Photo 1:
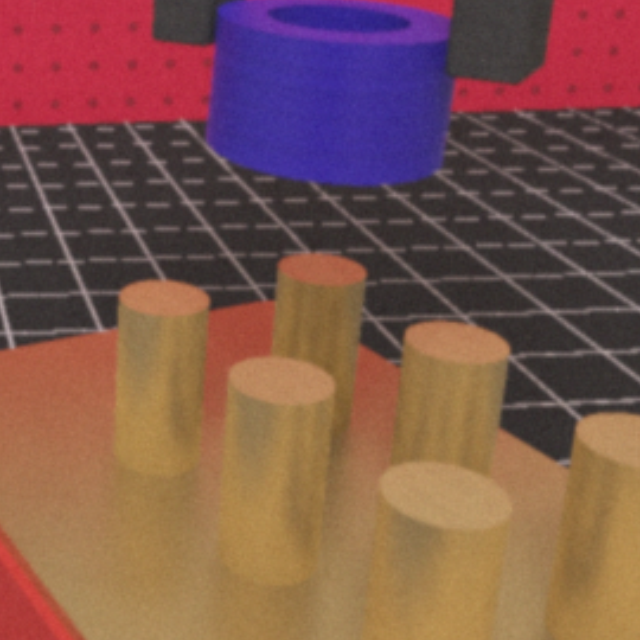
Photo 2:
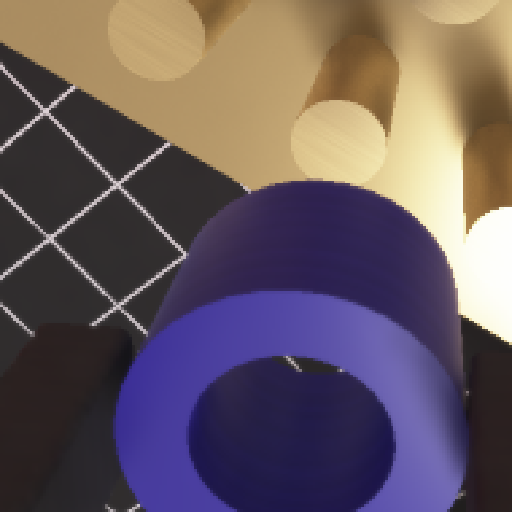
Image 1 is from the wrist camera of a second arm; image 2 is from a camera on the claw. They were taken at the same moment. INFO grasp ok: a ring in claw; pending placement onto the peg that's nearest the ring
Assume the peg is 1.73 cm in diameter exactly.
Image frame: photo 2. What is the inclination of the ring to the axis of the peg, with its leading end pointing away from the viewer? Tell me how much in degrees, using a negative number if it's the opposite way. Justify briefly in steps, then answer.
If it were straight, the ring would be seen about 39° from end-on
It's seen about 39° from end-on
Its tail end leans 39 - 39 = 0°
Answer: 0

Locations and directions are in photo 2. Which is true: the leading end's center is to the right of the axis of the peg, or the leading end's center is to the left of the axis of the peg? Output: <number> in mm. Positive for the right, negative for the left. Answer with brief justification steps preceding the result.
Leading end at (318, 304), peg at (338, 144)
Gap along the axis ≈ 41.2 mm
Pushed straight on, it lands at (357, 148)
Its miss has a component of 19.6 px to the right
Scale that way ≈ 5.6 px/mm
Offset = 19.6 / 5.6 = 3.5 mm
Answer: 3.5

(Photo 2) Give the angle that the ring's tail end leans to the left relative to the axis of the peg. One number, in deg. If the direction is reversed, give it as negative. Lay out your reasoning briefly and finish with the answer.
Leading end at (318, 304)
20 mm back along its center line: (292, 439)
If it were straight, that would be at (284, 440)
The difference has a component of 7.6 px to the right
At about 10.04 px/mm, that's 7.6 / 10.04 = 0.8 mm
Its tail end leans asin(0.8 / 20) = 2° that way, so its leading end points to the left
Answer: -2
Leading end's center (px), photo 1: (320, 148)
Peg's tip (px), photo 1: (281, 379)
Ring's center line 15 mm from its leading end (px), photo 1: (333, 53)
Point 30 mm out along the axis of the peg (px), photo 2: (307, 245)
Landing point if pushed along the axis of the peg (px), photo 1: (299, 386)

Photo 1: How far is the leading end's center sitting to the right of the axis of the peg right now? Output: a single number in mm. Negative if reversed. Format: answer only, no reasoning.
3.0
